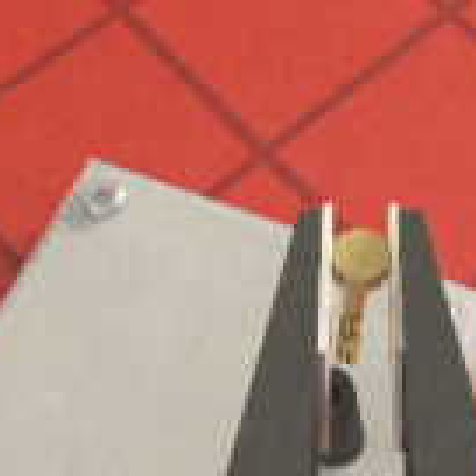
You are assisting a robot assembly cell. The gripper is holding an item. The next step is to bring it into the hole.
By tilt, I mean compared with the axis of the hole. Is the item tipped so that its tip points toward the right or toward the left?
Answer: Its tip points toward the left.
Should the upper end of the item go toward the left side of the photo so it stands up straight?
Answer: Yes
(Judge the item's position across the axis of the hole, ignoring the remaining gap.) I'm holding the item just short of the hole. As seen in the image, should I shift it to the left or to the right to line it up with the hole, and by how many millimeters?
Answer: To the left, 4 mm
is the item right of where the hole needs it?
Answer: yes
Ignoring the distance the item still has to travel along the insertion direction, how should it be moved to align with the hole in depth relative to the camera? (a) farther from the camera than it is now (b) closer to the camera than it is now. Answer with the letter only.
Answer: b
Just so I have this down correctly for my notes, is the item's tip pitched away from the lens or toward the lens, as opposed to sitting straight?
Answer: Toward
